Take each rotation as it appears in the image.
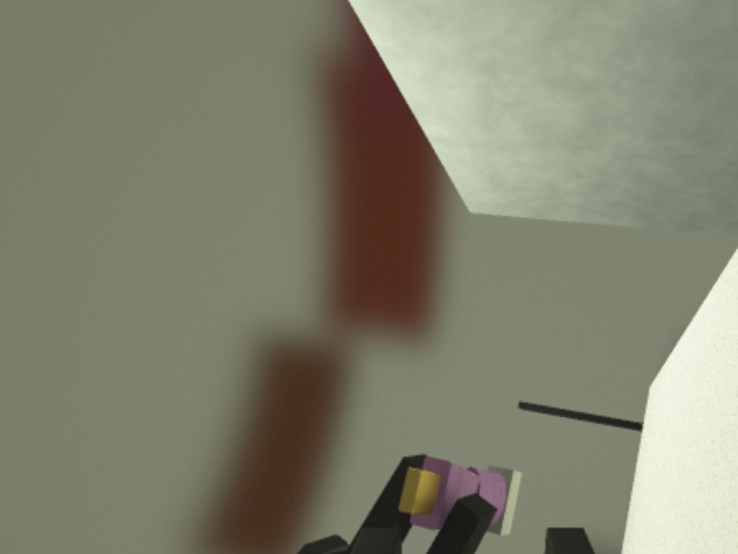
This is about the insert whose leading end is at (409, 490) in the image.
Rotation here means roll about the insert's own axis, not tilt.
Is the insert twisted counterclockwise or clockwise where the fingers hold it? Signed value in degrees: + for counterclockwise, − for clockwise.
23
